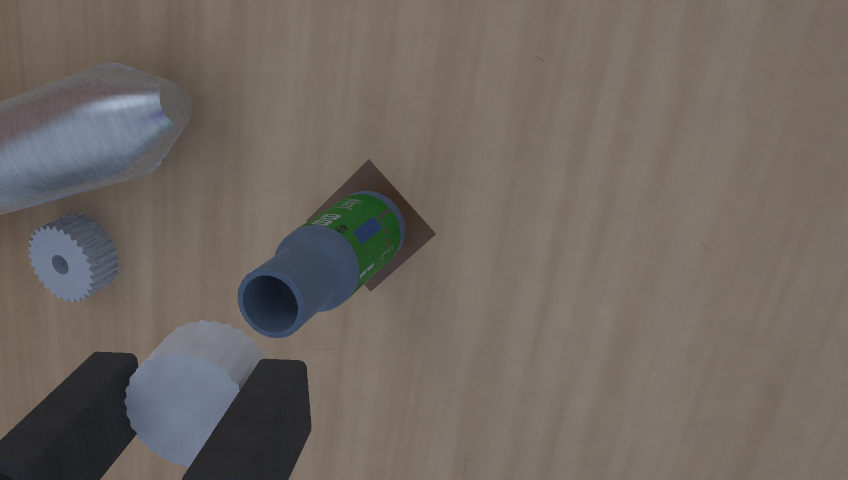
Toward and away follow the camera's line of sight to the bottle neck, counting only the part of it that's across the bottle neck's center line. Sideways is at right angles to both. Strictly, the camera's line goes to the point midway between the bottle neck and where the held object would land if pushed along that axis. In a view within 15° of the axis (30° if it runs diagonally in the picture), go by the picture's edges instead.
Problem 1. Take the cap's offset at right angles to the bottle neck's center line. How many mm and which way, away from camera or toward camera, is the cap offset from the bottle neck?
3.6 mm away from the camera.
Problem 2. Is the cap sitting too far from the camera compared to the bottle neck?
Yes
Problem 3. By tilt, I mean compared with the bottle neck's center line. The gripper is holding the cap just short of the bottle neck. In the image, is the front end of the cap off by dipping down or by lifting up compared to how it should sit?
up
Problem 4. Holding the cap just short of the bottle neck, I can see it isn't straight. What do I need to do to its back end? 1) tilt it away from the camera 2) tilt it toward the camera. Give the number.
1
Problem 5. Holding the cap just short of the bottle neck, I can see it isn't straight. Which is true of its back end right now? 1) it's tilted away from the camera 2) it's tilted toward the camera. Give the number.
2
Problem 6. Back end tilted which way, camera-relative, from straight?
Toward the camera.
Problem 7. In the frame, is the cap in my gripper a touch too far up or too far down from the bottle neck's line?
down
